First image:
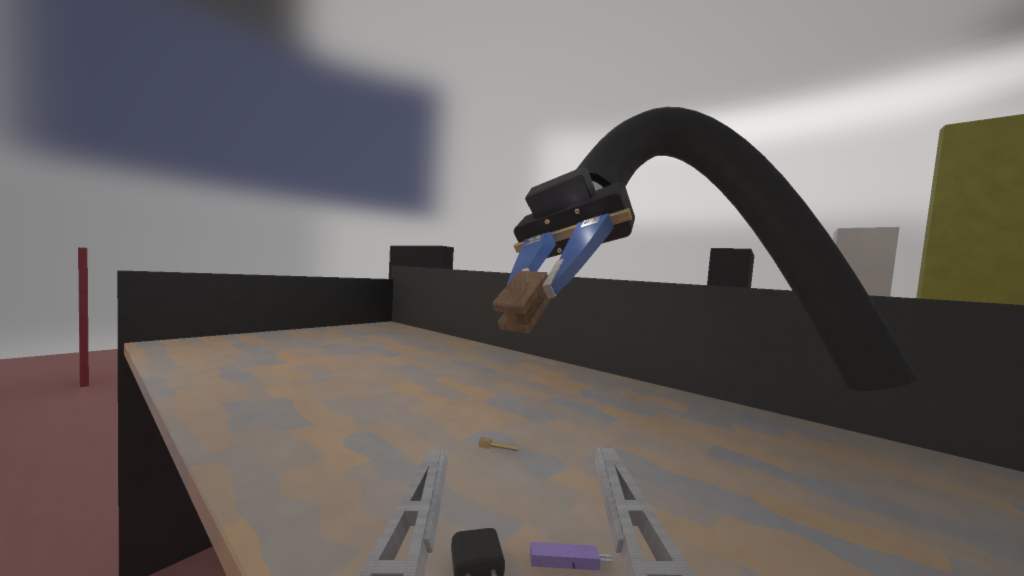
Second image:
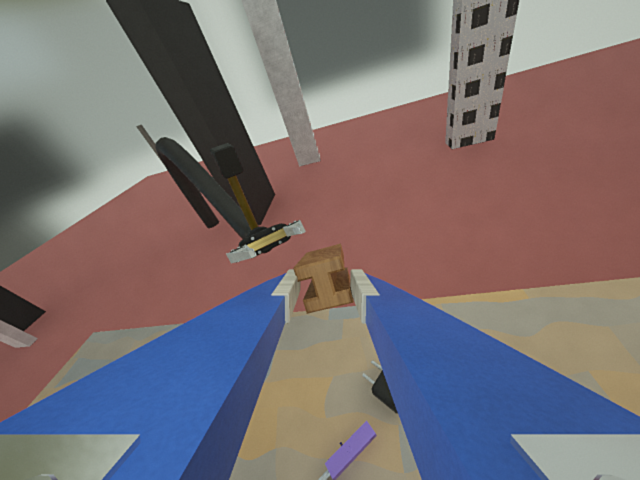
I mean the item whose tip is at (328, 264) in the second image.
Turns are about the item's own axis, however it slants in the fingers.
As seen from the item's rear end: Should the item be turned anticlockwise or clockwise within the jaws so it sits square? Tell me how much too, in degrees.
Clockwise, 15.6°

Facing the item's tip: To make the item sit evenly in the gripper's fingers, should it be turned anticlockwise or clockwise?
Anticlockwise

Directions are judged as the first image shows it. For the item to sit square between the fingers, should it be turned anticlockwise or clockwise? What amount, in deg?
Anticlockwise, 15.6°
